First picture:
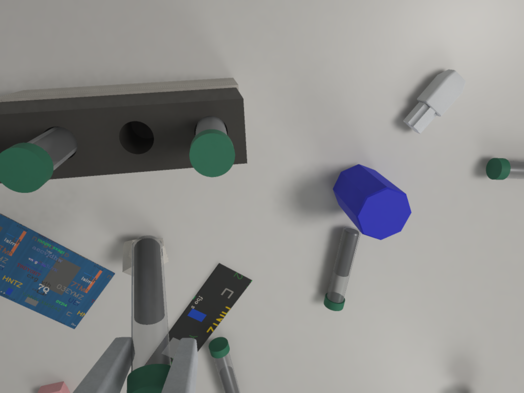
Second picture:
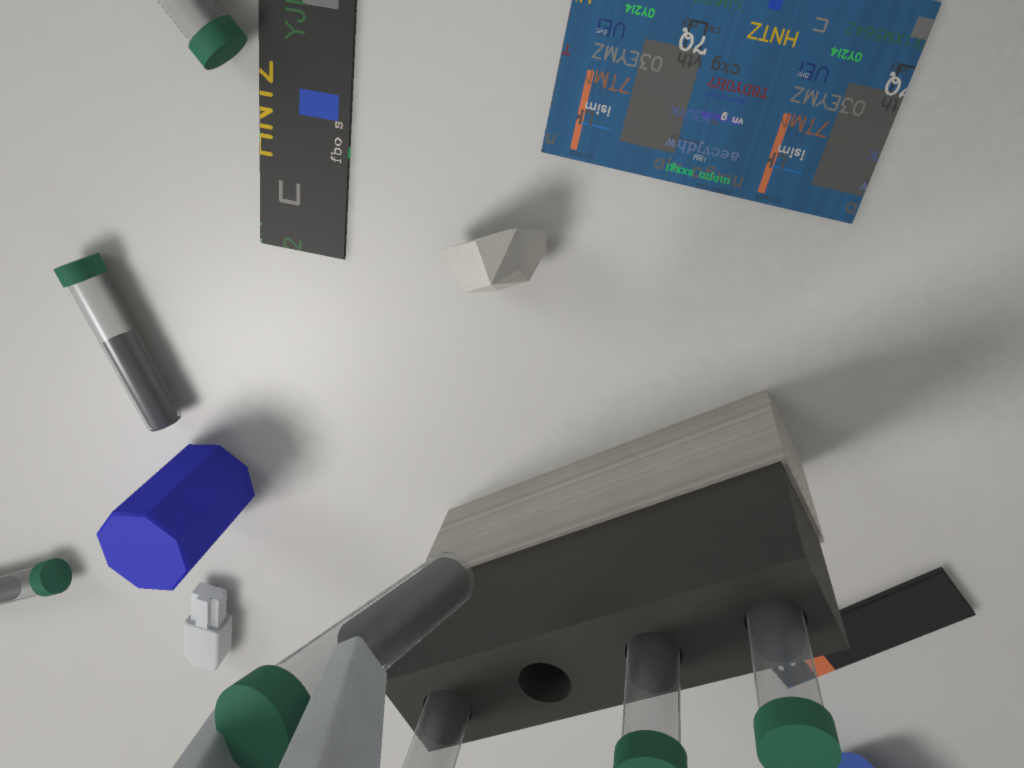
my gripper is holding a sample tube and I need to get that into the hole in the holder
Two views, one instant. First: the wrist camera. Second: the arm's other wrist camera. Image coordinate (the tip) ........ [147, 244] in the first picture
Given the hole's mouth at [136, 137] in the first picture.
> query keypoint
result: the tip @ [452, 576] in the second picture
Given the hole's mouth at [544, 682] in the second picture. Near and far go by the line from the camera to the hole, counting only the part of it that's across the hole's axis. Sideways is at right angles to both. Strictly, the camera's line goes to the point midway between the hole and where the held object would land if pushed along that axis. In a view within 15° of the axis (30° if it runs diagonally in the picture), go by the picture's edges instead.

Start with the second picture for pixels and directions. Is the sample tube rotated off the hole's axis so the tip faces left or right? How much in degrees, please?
17 deg right
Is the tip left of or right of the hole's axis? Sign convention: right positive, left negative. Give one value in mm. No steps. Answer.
-27.3
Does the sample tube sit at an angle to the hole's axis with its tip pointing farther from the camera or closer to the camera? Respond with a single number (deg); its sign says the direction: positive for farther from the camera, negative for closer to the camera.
12
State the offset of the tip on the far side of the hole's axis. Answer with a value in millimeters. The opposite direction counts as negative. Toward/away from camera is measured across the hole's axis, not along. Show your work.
The second picture: tip at [452, 576], hole at [544, 682]
The first picture: tip at [147, 244], hole at [136, 137]
Let g be the gap along the axis, d the offset away from the second picture's camera, and s the offset to the right in the second picture
s ≈ -27.3 mm
In the second picture it looks -17.0 mm out along the axis: 0.73 g + 0.68 d + 0.06 s = -17.0
In the first picture it looks 33.9 mm out along the axis: 0.28 g - 0.96 d = 33.9
Solving: g = 9.3 mm, d = -32.6 mm
Answer: -32.6
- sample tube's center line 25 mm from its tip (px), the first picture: [148, 295]
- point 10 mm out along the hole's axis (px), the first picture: [132, 144]
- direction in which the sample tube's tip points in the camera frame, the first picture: [-0.23, -0.65, 0.72]
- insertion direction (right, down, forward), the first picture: [-0.13, -0.37, 0.92]
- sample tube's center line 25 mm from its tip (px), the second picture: [388, 625]
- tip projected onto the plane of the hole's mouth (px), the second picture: [462, 551]
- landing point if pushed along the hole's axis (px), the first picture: [150, 234]
